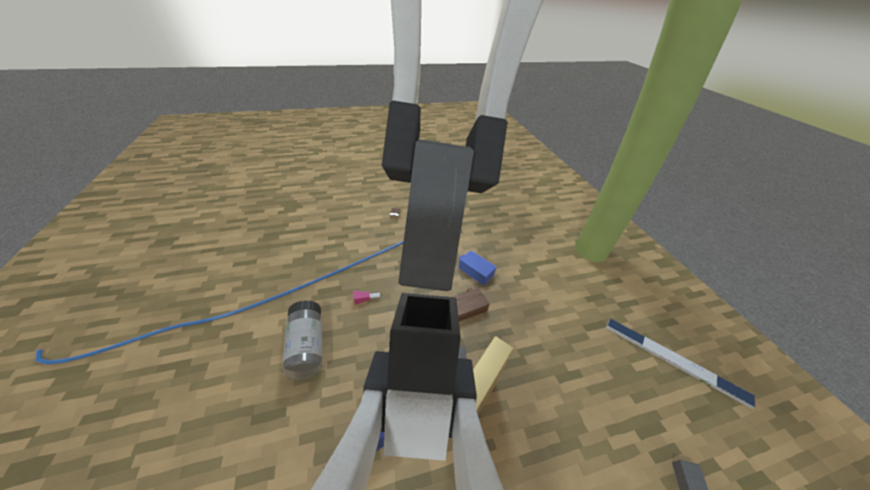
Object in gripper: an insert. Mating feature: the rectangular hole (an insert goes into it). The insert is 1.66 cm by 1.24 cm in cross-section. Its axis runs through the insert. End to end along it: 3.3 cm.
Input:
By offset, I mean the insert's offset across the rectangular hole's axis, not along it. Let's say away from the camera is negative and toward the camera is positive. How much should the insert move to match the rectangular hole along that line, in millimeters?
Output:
-2 mm
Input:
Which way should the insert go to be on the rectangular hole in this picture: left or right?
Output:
right
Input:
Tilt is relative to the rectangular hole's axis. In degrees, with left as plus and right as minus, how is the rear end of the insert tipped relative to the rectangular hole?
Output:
-3°
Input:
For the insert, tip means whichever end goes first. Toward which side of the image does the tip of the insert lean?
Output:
Left
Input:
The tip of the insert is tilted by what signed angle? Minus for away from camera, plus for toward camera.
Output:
+6°
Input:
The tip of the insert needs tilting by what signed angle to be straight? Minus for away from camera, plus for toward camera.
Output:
-6°
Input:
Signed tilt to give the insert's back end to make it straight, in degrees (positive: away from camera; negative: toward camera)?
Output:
-6°
